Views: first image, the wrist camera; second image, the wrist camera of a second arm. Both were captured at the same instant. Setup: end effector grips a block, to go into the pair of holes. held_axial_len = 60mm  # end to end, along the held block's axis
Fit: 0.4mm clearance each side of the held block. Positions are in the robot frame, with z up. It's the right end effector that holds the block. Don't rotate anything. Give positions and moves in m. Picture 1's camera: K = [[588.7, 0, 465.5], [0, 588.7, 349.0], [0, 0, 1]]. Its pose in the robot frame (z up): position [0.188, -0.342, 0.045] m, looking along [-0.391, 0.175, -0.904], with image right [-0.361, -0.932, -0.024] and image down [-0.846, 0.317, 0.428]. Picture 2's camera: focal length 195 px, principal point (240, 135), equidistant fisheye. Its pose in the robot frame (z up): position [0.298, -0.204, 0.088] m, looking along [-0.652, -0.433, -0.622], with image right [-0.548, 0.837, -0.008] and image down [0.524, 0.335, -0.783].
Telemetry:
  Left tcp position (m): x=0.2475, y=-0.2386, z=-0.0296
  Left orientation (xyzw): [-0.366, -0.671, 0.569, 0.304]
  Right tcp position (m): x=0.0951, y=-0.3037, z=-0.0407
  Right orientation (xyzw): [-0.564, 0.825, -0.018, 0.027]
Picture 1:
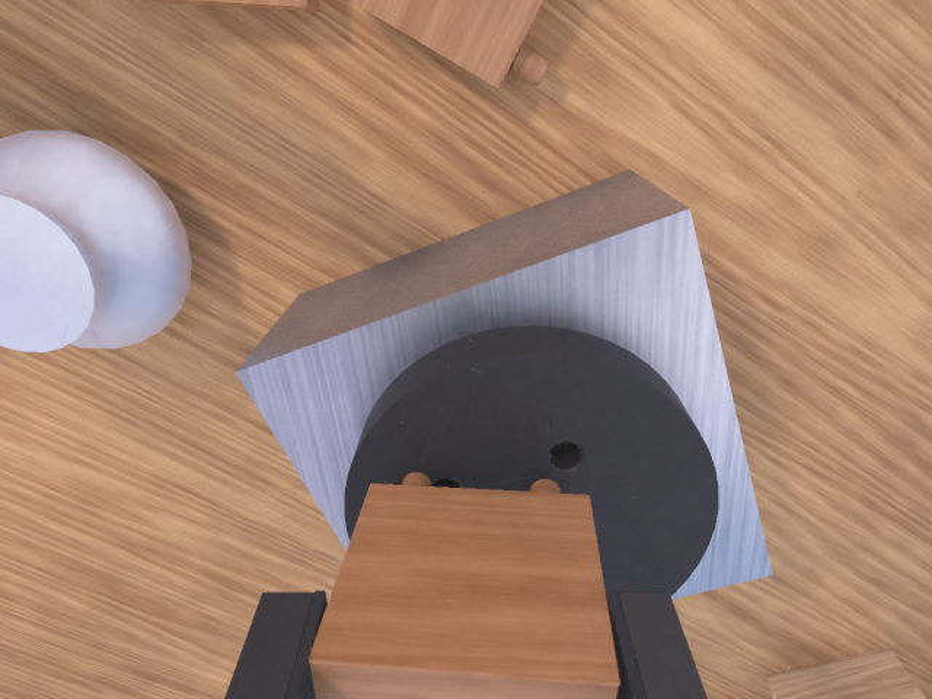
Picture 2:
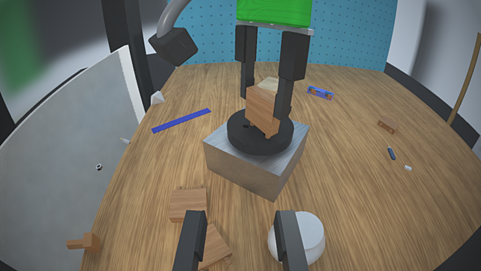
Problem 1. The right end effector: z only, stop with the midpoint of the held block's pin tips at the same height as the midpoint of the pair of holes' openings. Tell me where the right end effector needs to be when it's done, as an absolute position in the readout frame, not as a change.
x=0.0951, y=-0.3037, z=-0.0420
